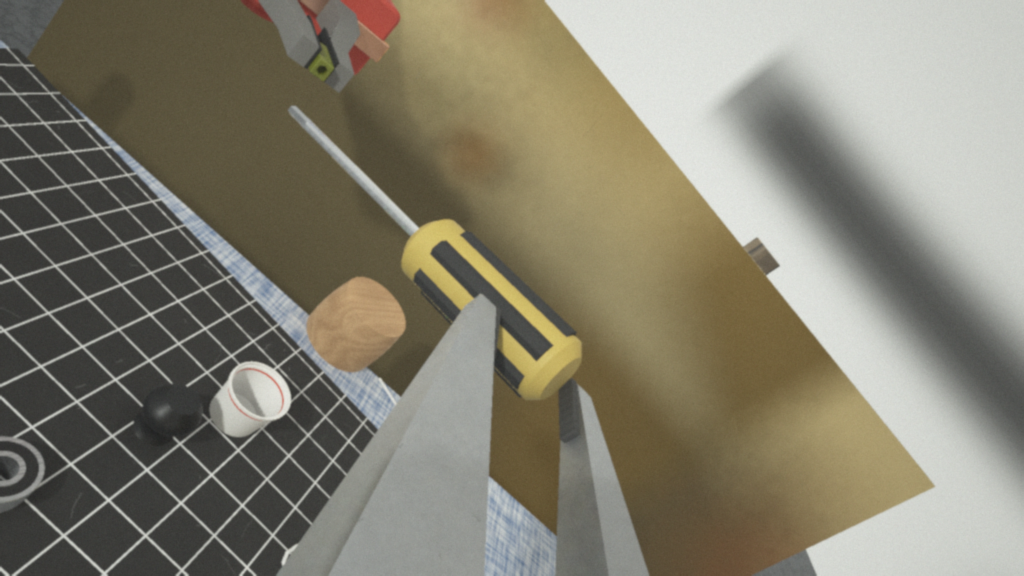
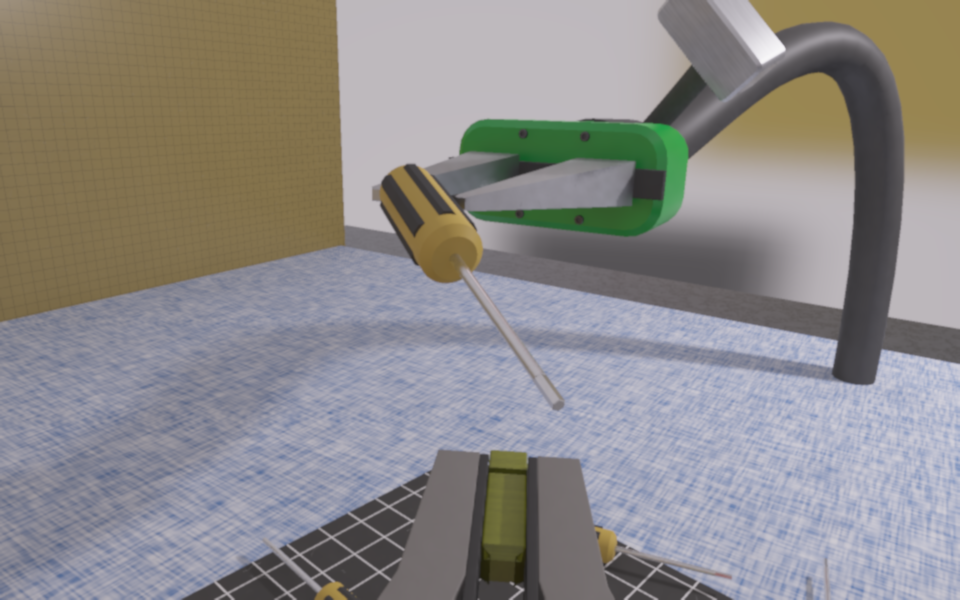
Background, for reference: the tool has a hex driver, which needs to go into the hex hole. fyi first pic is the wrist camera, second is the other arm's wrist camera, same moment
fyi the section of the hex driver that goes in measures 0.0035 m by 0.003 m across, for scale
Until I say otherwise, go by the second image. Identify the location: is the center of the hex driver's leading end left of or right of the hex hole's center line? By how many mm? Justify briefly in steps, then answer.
Tip at [559, 405], hex hole at [508, 466]
Gap along the axis ≈ 34.1 mm
Pushed straight in, it lands at [565, 509]
Its miss has a component of 57.4 px right
Scale that way ≈ 5.68 px/mm
Offset = 57.4 / 5.68 = 10.1 mm
So: right, 10.1 mm
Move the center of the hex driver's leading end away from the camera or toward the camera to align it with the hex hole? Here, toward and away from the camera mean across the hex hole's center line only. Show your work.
The second image: tip at [559, 405], hex hole at [508, 466]
The first image: tip at [292, 109], hex hole at [322, 70]
Let g be the gap along the axis, d the offset away from the second image's camera, and s the offset to the right in the second image
s ≈ 10.1 mm
In the second image it looks 13.9 mm out along the axis: 0.61 g - 0.79 d + 0.05 s = 13.9
In the first image it looks 9.7 mm out along the axis: 0.37 g + 0.51 d - 0.77 s = 9.7
Solving: g = 34.2 mm, d = 9.5 mm
So: toward
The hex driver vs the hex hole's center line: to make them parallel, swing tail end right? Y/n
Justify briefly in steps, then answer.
Tip at [559, 405]
50 mm back along its center line: [480, 294]
If it were straight, that would be at [553, 312]
The difference has a component of 72.0 px left
At about 3.49 px/mm, that's 72.0 / 3.49 = 20.6 mm
Its tail end leans asin(20.6 / 50) = 24° that way, so its tip points right
So: yes
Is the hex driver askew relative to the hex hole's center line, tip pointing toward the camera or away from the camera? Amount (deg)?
away, 10°
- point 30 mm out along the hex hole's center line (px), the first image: [333, 103]
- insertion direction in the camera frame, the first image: [-0.35, -0.64, 0.69]
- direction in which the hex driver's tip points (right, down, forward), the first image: [-0.67, -0.64, 0.37]
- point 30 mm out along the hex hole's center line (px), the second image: [512, 378]
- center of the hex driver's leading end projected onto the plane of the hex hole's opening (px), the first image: [284, 70]
